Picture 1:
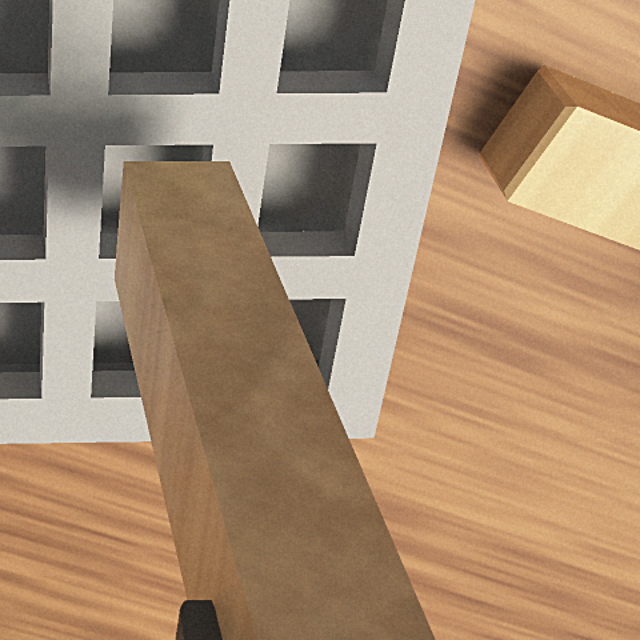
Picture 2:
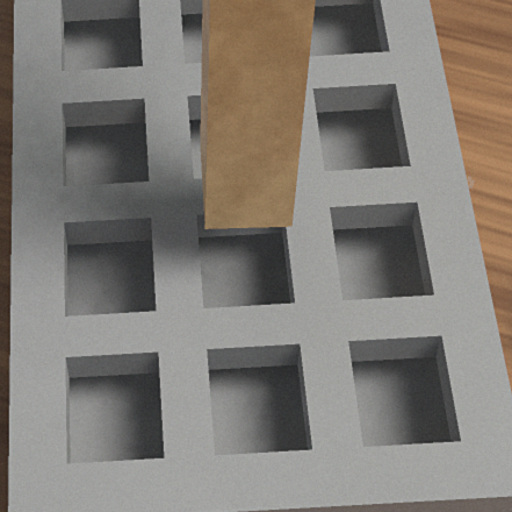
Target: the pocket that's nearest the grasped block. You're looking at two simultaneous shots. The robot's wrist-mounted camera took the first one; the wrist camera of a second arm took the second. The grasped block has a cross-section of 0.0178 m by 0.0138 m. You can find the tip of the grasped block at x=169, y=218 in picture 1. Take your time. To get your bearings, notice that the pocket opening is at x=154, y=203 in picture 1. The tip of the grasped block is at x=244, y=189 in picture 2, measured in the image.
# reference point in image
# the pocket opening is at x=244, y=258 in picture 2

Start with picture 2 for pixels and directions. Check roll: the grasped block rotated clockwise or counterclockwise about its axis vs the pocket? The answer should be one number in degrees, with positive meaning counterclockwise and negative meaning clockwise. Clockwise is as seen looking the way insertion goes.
-1
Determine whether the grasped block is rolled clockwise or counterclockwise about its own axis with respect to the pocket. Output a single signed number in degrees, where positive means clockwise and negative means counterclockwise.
1
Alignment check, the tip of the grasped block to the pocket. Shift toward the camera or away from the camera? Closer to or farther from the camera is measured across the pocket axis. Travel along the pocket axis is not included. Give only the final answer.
toward
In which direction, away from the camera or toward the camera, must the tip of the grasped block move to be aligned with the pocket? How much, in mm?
toward, 5.2 mm
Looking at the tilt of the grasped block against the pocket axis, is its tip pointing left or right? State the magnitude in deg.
left, 1°
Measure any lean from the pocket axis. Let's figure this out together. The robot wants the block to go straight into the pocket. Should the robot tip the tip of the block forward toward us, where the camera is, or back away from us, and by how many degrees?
Back away from us, 4 degrees.
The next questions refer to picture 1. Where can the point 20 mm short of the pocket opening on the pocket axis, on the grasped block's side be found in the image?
x=172, y=285
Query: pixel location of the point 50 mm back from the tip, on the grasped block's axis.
x=245, y=458
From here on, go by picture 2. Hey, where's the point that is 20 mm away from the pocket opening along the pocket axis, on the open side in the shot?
x=247, y=184
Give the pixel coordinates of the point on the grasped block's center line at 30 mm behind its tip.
x=252, y=51
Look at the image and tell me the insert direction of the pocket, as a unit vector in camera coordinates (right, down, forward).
[0.04, 0.53, 0.85]
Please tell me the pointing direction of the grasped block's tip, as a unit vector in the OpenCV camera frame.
[0.02, 0.58, 0.81]
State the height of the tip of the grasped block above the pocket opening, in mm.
12.0 mm
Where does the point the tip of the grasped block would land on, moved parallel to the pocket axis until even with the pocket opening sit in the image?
x=243, y=232
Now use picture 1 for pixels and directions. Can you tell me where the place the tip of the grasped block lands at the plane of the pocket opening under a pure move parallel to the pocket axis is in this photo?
x=158, y=171
